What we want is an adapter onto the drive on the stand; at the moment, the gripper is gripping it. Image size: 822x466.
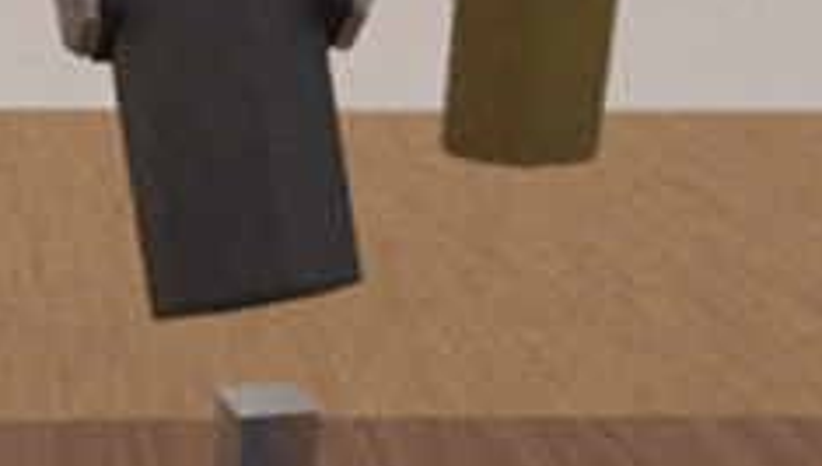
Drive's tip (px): (267, 399)
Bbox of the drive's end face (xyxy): [214, 382, 322, 417]

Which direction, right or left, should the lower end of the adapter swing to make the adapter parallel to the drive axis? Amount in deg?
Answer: 12 degrees left
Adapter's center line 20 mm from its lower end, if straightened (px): (265, 114)

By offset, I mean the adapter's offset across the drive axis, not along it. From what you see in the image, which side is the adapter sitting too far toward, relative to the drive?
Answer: The left

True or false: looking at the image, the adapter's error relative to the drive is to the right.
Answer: False

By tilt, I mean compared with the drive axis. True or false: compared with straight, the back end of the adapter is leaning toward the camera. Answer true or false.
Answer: false

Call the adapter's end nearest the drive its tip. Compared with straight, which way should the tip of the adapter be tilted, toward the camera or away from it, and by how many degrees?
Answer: Away from the camera, 20°
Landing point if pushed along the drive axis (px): (250, 401)
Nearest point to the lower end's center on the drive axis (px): (273, 301)

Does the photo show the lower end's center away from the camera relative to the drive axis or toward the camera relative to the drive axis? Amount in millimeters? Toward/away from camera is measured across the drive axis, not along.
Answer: 0.8 mm toward
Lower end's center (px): (255, 302)
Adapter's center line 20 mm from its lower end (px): (226, 116)
